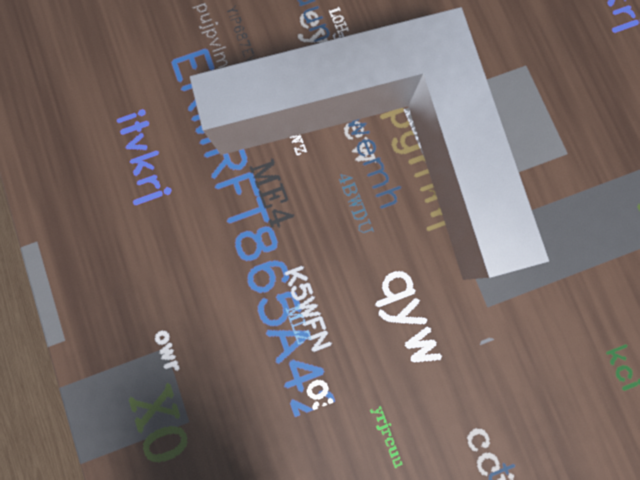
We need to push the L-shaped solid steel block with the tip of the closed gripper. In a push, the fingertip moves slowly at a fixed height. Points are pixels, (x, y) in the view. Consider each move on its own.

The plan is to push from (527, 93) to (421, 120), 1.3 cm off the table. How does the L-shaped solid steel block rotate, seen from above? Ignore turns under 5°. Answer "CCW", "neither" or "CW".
neither

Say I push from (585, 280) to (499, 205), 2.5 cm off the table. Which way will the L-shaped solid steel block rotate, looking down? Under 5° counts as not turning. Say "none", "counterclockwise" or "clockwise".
clockwise

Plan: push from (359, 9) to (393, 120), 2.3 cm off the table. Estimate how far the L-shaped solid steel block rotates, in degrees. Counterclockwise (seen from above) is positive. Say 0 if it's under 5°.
0
